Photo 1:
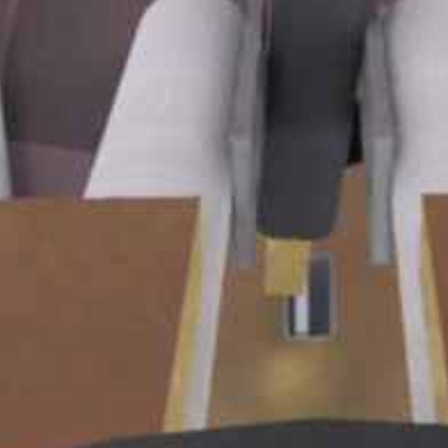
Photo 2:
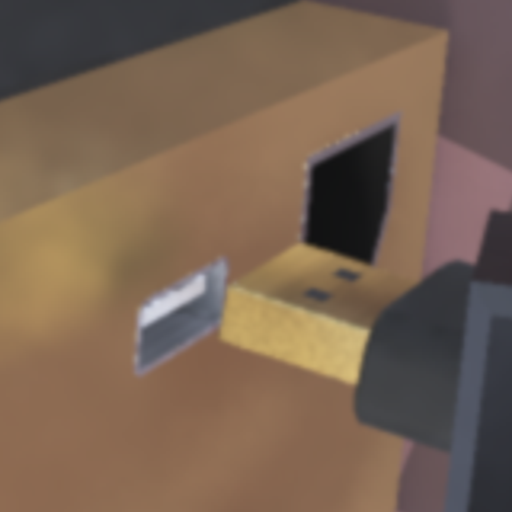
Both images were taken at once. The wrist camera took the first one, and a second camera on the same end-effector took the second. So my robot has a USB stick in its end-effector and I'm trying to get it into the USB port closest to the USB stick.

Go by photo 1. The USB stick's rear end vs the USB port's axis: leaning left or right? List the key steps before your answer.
Leading end at (285, 258)
30 mm back along its center line: (311, 67)
If it were straight, that would be at (283, 69)
The difference has a component of 27.1 px right
At about 9.22 px/mm, that's 27.1 / 9.22 = 2.9 mm
Its rear end leans asin(2.9 / 30) = 6° that way, so its leading end points left
So: right
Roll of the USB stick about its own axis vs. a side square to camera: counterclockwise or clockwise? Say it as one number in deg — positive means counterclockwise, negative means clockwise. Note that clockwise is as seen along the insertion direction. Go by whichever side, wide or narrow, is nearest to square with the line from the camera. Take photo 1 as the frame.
+5
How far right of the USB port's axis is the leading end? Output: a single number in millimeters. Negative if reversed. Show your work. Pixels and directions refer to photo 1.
Leading end at (285, 258), USB port at (309, 295)
Gap along the axis ≈ 5.3 mm
Pushed straight in, it lands at (285, 288)
Its miss has a component of 24.0 px left
Scale that way ≈ 8.21 px/mm
Offset = 24.0 / 8.21 = 2.9 mm
So: -2.9
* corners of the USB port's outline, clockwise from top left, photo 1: (289, 256), (330, 256), (330, 336), (287, 337)
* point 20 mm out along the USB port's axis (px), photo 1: (310, 177)
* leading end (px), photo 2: (258, 288)
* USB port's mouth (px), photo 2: (182, 314)
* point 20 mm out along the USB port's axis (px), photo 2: (428, 371)
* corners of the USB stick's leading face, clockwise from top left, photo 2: (225, 284), (298, 241), (288, 293), (215, 339)
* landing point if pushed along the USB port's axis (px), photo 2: (193, 274)
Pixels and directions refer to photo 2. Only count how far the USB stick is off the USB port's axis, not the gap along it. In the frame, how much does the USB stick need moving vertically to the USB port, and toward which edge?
3.2 mm, toward the bottom edge
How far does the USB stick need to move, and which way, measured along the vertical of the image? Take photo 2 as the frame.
3.2 mm toward the bottom
